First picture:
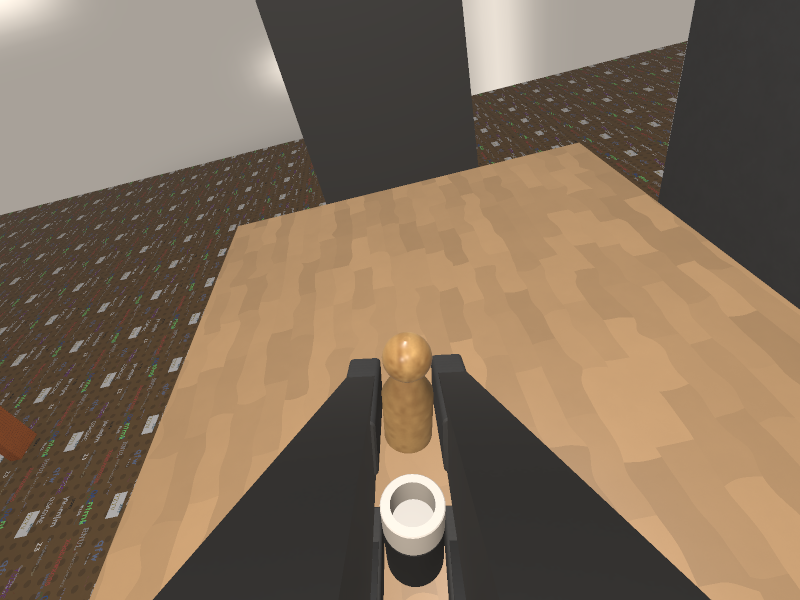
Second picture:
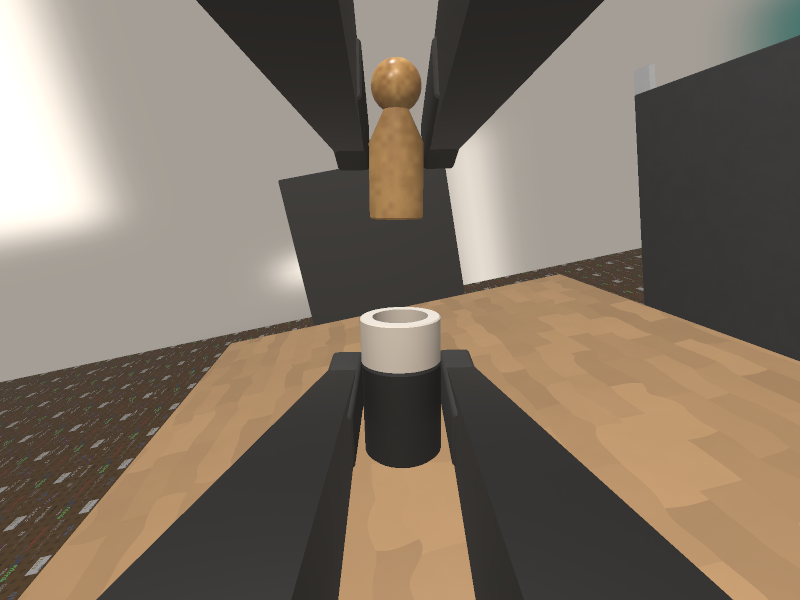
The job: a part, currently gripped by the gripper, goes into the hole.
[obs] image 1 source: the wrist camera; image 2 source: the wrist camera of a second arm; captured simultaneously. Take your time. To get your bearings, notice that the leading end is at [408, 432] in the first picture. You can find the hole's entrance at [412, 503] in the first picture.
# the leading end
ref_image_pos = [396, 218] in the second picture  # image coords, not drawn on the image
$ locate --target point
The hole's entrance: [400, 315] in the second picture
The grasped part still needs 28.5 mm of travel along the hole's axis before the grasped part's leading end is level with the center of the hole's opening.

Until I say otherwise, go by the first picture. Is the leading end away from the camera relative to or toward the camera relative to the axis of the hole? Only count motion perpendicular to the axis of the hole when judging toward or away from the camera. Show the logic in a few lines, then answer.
The first picture: leading end at [408, 432], hole at [412, 503]
The second picture: leading end at [396, 218], hole at [400, 315]
Let g be the gap along the axis, d the offset away from the first picture's camera, and s the offset to the right in the first picture
s ≈ -0.2 mm
In the first picture it looks 22.1 mm out along the axis: 0.46 g + 0.89 d = 22.1
In the second picture it looks 30.1 mm out along the axis: 0.97 g + 0.25 d + 0.01 s = 30.1
Solving: g = 28.4 mm, d = 10.1 mm
Answer: away
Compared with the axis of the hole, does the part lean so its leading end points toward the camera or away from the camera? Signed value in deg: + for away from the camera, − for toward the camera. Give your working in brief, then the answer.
Leading end at [408, 432]
30 mm back along its center line: [407, 374]
If it were straight, that would be at [404, 372]
The difference has a component of 2.1 px toward the camera
At about 2.45 px/mm, that's 2.1 / 2.45 = 0.9 mm
Its back end leans asin(0.9 / 30) = 2° that way, so its leading end points away from the camera
Answer: 2
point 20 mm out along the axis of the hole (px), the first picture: [410, 473]
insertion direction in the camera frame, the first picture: [0.04, 0.80, 0.60]
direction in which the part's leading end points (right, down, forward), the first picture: [0.02, 0.78, 0.63]
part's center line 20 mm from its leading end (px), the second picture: [396, 150]
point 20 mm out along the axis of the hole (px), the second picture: [398, 248]
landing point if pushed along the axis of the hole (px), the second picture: [398, 308]
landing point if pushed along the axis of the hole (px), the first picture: [410, 478]
